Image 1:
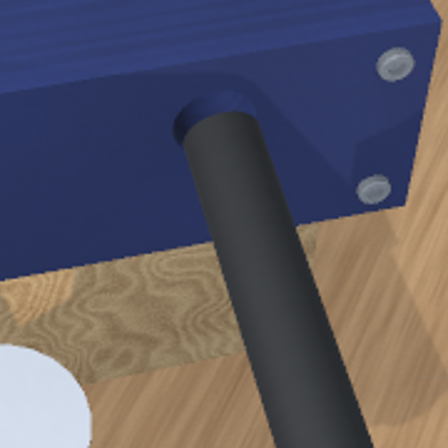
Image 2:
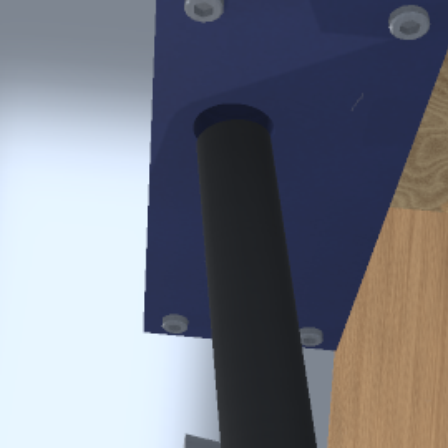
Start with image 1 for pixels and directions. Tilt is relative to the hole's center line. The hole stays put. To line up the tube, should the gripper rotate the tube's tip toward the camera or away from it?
Rotate the tip 7° away from the camera.

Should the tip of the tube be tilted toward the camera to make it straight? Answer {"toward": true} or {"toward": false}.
{"toward": false}

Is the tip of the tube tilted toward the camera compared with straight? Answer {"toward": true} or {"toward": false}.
{"toward": true}
